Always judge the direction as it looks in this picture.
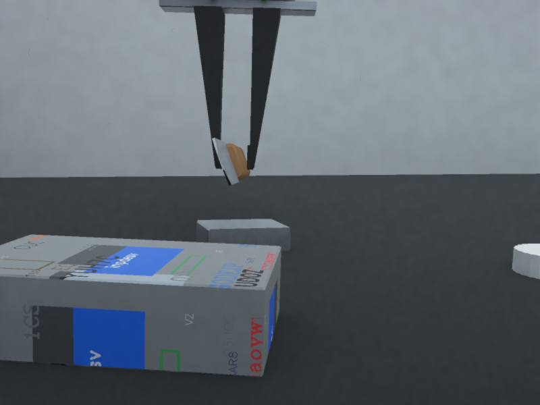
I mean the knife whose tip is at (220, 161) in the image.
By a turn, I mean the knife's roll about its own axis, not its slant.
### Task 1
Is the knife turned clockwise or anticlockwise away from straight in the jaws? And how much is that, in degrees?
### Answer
Anticlockwise, 21°

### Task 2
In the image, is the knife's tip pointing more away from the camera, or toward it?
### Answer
Toward

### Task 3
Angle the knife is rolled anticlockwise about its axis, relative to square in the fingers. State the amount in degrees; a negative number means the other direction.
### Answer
21
